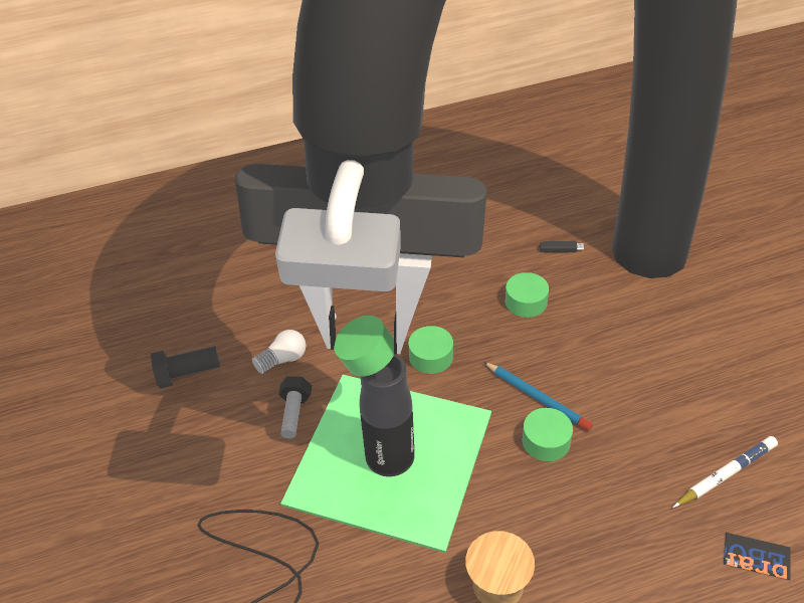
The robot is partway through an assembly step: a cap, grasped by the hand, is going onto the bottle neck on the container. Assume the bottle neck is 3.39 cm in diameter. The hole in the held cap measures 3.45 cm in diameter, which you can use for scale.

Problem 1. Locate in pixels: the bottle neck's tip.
(382, 368)
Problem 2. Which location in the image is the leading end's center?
(371, 354)
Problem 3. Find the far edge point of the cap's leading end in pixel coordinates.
(370, 334)
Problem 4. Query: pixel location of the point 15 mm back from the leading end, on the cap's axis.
(361, 341)
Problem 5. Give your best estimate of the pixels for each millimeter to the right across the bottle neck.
1.4
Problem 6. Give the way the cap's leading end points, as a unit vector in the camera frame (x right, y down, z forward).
[0.43, 0.64, 0.64]
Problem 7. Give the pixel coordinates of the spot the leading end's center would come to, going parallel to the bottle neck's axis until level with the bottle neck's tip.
(372, 368)
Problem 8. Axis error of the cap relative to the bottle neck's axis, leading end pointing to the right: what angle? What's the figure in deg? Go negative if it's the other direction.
23.4
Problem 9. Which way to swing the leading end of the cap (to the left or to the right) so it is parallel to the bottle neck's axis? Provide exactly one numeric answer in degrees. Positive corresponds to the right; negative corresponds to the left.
-23.4
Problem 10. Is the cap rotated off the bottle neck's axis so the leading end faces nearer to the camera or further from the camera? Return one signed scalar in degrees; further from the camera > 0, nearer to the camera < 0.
-3.9
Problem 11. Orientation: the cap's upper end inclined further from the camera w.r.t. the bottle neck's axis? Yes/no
yes
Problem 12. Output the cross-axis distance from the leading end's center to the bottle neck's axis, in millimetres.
7.3 mm
